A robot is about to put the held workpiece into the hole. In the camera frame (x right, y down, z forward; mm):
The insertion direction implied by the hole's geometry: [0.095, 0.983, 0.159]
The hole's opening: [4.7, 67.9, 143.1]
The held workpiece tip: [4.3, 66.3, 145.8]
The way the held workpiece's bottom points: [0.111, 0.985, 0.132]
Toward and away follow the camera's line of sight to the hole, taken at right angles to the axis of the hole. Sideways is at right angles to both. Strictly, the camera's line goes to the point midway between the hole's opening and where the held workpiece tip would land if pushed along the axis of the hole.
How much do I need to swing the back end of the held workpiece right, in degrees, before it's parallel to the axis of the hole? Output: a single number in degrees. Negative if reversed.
1

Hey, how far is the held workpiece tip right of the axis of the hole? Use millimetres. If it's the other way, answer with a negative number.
-0.2

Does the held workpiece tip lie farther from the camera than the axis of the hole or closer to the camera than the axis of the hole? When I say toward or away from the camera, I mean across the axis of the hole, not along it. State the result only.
farther

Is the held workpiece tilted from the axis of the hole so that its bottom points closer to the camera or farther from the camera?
closer
